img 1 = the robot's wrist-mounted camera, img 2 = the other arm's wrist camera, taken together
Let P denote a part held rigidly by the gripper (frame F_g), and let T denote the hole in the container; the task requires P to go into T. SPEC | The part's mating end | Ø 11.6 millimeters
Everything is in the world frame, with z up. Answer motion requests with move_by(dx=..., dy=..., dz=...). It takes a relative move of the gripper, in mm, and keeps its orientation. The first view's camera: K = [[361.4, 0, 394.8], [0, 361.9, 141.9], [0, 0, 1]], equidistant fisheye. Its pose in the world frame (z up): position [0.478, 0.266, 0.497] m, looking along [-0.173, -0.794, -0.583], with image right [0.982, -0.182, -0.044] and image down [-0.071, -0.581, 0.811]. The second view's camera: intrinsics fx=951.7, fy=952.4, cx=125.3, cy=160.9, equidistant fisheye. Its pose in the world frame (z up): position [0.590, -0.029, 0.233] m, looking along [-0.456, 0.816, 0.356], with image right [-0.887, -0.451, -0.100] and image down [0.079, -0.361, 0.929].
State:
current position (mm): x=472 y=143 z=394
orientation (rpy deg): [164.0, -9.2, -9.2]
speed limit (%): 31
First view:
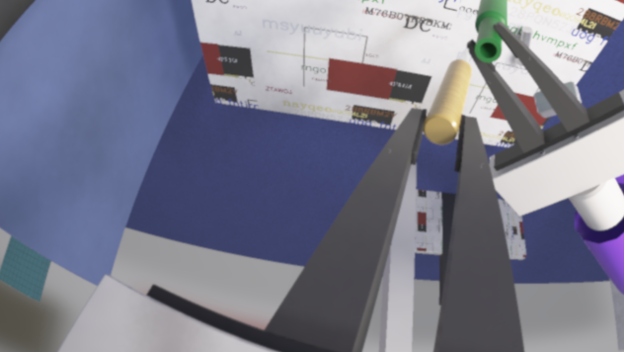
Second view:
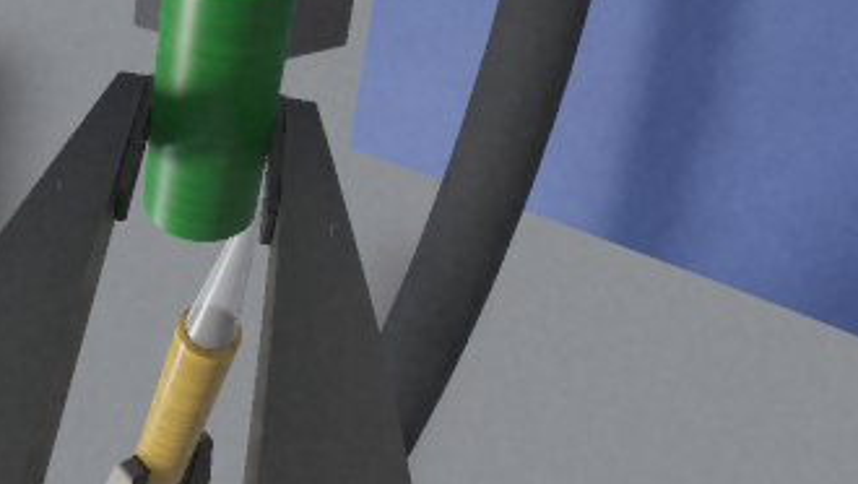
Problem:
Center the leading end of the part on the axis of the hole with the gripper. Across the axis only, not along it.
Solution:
move_by(dx=15, dy=-2, dz=4)
